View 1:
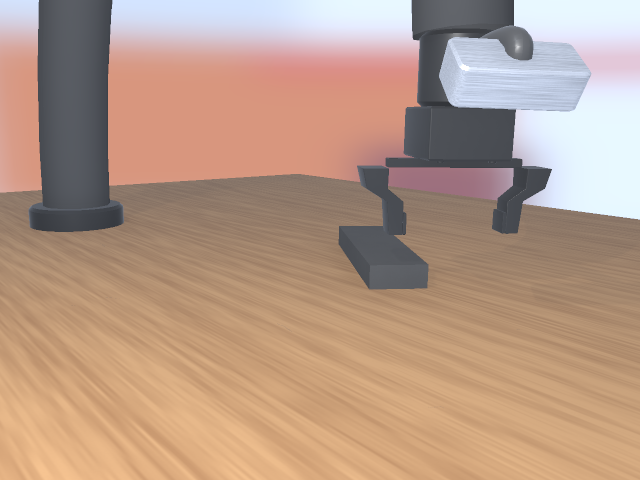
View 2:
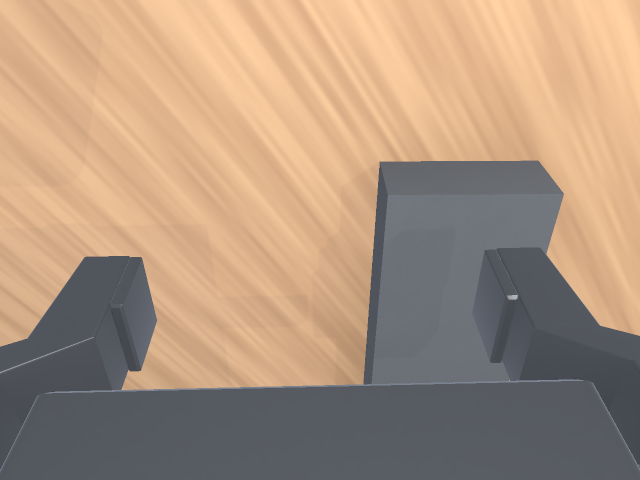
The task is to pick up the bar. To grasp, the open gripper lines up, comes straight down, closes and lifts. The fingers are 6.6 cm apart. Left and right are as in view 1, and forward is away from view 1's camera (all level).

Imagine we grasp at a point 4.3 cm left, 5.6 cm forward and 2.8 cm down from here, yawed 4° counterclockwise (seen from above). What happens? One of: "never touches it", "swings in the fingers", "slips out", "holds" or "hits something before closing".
holds
